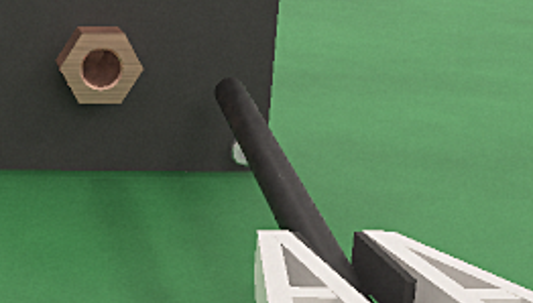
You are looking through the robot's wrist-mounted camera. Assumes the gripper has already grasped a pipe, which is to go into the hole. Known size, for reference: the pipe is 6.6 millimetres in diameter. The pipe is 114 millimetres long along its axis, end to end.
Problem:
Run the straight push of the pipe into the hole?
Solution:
Not yet. Swing the pipe's rear end 6.9° right and 3.3° toward the top of the picture, pivoting on its leading end. Shift the pipe 26.9 mm left and 3.4 mm toward the top of the picture. Then push it straight in.
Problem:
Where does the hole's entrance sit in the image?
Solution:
[101, 68]
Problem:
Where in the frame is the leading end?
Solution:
[229, 91]
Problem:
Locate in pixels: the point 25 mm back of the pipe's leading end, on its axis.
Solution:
[249, 128]
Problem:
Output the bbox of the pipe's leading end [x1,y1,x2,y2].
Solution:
[214, 77, 245, 106]
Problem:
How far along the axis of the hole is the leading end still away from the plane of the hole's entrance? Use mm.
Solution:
8.6 mm
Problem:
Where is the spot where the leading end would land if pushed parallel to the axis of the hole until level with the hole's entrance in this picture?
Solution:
[219, 82]
